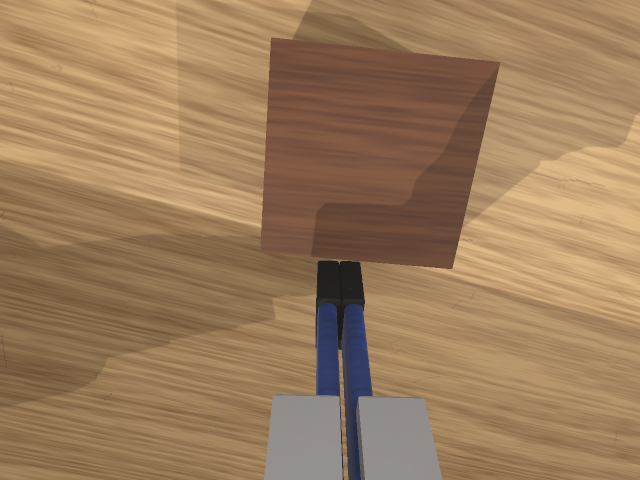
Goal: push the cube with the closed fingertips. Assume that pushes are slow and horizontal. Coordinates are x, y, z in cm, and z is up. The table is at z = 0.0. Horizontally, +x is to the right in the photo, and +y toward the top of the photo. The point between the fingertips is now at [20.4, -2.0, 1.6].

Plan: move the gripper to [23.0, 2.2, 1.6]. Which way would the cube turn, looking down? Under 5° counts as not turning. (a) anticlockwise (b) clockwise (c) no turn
a

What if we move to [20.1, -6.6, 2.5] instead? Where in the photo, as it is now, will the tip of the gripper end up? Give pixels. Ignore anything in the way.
[328, 400]

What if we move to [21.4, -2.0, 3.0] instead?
[367, 305]

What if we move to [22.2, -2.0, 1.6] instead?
[384, 286]
